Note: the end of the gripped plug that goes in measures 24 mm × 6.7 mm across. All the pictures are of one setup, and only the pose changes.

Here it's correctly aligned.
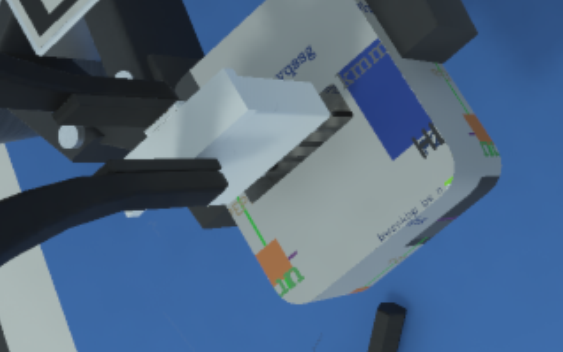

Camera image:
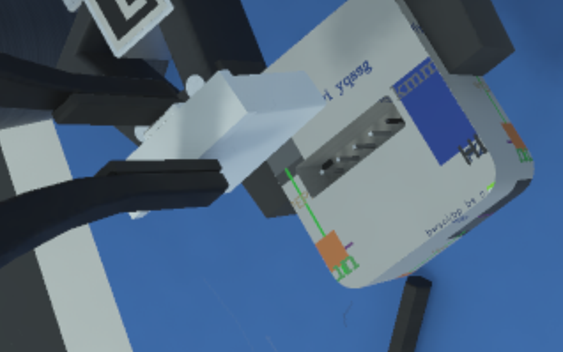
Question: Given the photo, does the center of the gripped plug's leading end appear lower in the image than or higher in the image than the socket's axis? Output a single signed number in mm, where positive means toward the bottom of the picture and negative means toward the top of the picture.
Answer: -3.1
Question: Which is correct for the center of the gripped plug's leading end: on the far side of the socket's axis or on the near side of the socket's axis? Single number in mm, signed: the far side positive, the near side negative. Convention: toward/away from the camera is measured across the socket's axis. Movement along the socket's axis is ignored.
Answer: -4.1
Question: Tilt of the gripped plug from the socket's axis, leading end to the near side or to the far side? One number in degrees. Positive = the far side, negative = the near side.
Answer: 1
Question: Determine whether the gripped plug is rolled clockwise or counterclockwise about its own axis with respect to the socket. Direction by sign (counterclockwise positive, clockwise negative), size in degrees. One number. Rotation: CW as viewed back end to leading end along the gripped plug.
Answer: 2
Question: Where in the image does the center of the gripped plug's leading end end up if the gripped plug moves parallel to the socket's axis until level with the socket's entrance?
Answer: (368, 129)

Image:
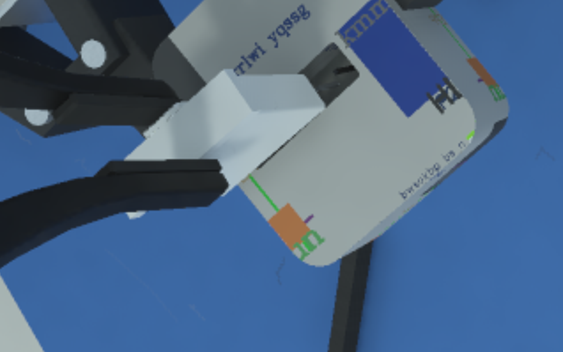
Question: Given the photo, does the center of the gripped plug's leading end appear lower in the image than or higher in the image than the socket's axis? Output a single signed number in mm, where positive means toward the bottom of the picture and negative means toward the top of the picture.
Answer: 3.0
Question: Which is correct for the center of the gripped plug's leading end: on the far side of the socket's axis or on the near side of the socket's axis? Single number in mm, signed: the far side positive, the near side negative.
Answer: 6.1
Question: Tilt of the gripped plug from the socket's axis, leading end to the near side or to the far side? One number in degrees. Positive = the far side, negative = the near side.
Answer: -2
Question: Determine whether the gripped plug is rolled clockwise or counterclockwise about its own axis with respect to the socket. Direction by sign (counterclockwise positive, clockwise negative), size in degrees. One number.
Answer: -2
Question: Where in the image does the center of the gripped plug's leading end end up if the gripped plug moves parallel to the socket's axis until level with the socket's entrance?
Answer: (266, 134)

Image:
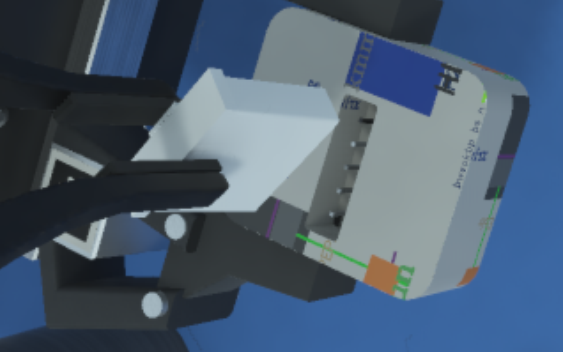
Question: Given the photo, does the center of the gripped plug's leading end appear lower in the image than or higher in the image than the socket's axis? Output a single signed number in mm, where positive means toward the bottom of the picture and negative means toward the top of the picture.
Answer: -2.9
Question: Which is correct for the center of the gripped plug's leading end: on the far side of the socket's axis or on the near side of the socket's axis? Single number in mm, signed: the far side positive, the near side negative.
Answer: -1.2
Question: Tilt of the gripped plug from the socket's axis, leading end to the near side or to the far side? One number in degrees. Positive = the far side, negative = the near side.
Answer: -15
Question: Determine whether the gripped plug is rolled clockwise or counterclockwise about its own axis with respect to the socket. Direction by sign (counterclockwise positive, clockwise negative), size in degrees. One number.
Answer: -34
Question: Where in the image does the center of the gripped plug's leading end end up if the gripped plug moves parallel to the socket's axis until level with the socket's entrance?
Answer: (346, 150)

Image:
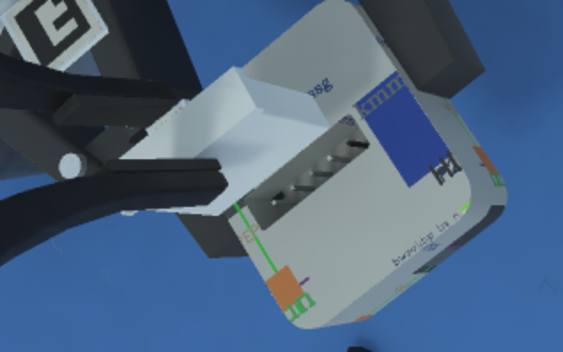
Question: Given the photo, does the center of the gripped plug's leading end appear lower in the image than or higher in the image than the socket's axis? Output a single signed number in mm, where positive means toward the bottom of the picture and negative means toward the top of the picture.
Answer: -2.1
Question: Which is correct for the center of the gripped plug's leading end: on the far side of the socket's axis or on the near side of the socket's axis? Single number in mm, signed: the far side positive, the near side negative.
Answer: 0.6
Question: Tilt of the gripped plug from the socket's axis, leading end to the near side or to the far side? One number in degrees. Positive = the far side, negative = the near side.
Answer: -2
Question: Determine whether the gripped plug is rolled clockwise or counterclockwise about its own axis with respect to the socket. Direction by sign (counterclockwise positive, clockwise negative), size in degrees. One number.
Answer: -1
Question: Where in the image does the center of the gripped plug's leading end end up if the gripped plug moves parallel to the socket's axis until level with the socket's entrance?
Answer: (304, 159)

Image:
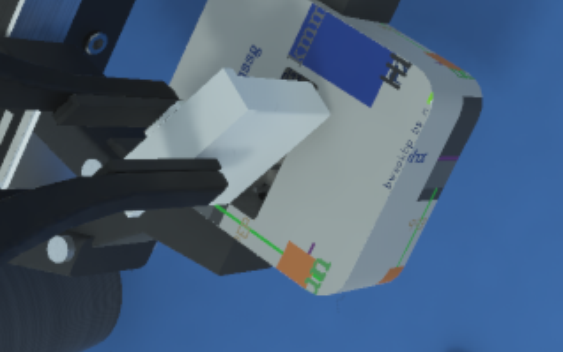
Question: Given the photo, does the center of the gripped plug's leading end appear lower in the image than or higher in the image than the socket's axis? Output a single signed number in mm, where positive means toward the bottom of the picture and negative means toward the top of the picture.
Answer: 0.0
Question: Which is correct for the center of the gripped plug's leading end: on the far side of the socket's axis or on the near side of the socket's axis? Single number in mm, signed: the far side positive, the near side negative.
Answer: 0.0
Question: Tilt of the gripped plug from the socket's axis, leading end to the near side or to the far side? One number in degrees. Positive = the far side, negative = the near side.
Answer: 0
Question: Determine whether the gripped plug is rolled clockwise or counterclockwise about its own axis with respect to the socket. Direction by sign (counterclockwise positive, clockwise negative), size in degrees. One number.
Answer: -25
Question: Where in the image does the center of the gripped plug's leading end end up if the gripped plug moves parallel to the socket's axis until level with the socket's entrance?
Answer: (270, 143)

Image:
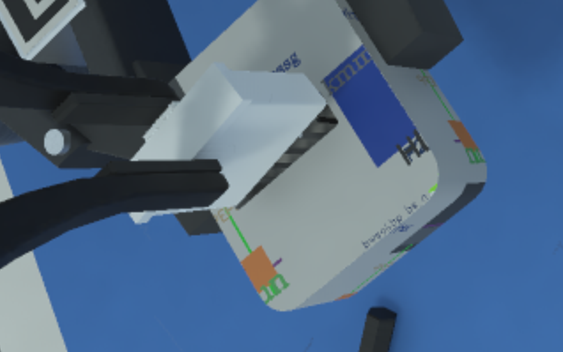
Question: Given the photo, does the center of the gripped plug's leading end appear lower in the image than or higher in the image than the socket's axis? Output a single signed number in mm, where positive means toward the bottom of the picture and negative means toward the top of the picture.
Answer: -1.6
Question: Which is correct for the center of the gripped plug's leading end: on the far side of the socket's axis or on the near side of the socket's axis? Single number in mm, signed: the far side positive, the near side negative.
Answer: -2.3
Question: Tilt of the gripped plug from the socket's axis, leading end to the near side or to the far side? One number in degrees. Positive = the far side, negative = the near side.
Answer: -1
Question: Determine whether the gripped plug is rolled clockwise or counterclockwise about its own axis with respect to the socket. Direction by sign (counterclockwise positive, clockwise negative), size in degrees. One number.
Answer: 7
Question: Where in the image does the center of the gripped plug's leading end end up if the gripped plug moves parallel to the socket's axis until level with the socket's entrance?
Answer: (288, 140)

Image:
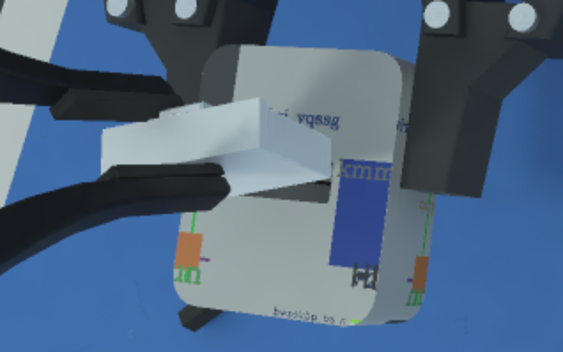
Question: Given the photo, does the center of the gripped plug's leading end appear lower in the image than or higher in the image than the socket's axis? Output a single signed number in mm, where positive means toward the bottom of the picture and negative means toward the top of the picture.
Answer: -1.0
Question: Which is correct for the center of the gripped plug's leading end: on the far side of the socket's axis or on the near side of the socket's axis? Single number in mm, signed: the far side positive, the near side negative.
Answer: -6.1
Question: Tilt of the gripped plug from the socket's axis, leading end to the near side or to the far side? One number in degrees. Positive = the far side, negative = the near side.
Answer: 1
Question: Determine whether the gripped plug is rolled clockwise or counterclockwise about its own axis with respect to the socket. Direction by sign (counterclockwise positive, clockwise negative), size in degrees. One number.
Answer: 14
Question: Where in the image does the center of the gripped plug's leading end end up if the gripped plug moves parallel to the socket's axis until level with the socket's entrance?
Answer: (300, 176)
